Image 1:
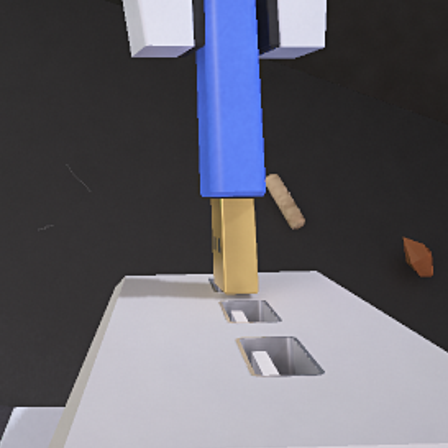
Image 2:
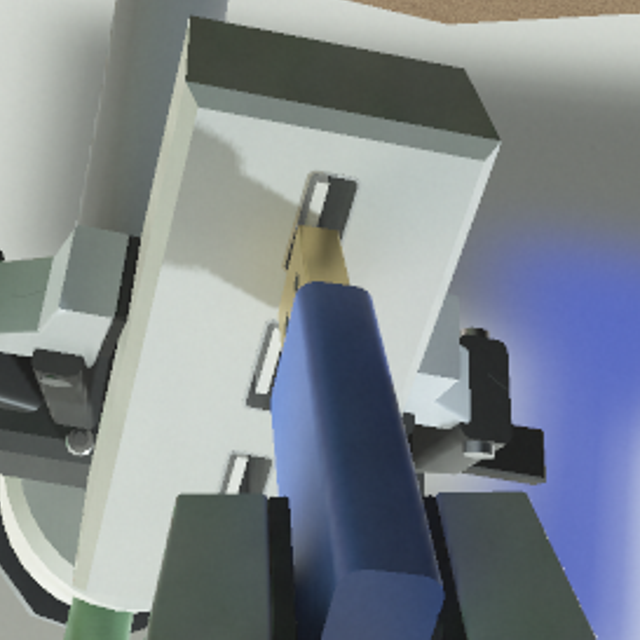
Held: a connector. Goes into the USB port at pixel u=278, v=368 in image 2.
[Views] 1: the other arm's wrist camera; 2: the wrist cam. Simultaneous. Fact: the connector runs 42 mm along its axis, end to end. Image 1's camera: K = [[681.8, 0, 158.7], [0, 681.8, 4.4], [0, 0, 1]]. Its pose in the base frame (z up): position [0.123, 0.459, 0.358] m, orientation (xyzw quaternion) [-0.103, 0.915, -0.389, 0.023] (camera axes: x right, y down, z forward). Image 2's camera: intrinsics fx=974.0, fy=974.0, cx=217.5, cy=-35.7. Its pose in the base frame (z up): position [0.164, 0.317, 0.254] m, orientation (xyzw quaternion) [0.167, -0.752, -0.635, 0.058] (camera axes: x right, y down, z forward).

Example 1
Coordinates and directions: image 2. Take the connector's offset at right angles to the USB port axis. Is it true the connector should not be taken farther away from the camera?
No
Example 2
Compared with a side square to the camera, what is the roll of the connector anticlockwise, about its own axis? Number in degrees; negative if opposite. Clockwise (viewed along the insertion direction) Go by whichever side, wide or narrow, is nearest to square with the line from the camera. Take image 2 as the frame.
-19
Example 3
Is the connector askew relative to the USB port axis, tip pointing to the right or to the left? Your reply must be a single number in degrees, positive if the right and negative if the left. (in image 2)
-1
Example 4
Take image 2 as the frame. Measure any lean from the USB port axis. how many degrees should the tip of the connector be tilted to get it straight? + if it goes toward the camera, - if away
+2°
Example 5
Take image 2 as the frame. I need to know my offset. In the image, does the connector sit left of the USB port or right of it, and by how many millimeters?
Right of it, 4 mm
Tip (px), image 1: (235, 288)
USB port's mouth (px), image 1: (248, 311)
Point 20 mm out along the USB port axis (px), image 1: (238, 135)
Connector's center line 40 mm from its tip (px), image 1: (223, 5)
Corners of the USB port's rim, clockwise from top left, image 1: (221, 301), (262, 300), (279, 321), (231, 323)
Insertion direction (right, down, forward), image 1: [0.03, 0.97, -0.24]
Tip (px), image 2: (307, 272)
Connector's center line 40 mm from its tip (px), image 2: (364, 628)
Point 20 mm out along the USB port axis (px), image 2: (289, 524)
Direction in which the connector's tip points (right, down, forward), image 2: [-0.01, -0.33, 0.94]
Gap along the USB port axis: 0 mm
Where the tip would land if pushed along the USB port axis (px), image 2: (307, 270)
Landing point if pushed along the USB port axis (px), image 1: (235, 291)
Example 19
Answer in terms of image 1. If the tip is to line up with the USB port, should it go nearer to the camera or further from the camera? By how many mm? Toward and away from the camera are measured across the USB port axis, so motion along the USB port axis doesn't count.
Nearer, 14 mm
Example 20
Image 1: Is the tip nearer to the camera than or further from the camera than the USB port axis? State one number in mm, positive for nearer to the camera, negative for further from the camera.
-14
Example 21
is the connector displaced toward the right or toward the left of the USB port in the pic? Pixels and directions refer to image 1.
toward the left
